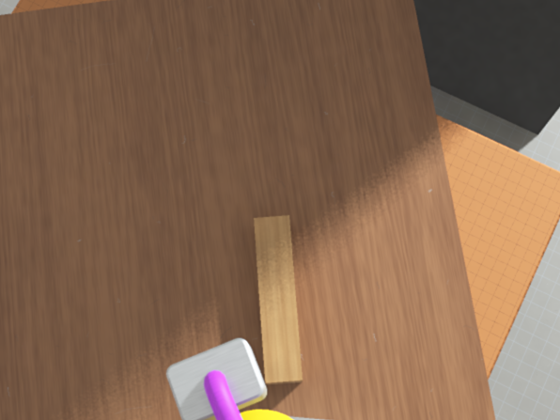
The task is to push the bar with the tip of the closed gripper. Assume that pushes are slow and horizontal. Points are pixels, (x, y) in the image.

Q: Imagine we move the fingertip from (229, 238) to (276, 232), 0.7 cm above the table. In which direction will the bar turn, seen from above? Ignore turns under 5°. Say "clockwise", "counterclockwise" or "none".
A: clockwise
